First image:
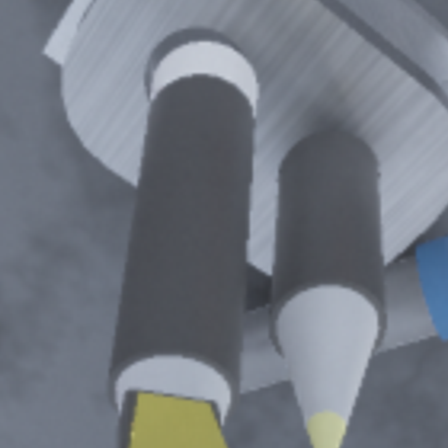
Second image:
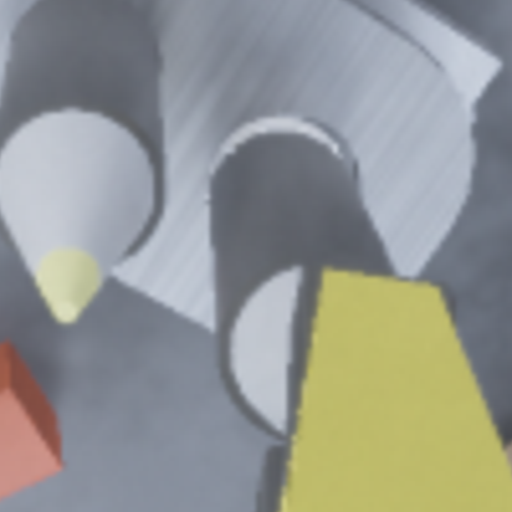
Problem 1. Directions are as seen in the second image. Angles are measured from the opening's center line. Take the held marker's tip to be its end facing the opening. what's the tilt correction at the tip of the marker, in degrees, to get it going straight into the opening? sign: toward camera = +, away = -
+8°
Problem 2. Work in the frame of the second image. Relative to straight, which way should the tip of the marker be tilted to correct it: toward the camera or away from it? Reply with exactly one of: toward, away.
toward
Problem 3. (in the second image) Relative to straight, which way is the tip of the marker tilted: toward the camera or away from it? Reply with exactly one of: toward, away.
away
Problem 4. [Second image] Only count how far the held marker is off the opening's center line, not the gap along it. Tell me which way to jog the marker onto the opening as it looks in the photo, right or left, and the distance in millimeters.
Right, 1.2 millimeters
